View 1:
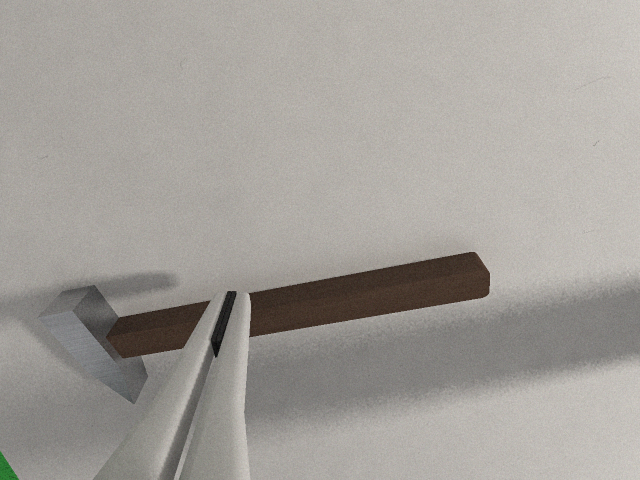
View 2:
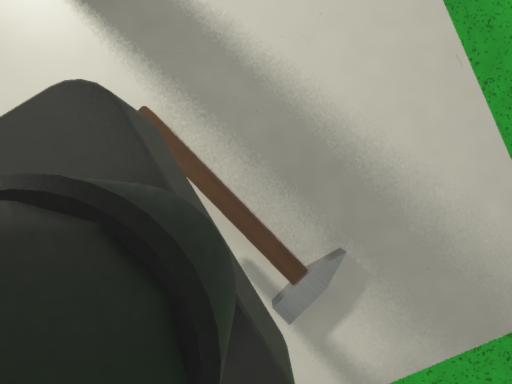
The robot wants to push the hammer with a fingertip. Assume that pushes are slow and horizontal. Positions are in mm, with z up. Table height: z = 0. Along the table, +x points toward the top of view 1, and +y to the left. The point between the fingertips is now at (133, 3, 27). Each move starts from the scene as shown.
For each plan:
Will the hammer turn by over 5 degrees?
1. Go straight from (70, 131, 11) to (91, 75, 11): No
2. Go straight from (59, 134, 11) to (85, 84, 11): No
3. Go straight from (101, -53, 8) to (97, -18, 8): No
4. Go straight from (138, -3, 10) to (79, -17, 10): Yes
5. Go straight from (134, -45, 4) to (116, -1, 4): No
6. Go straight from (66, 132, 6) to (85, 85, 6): No
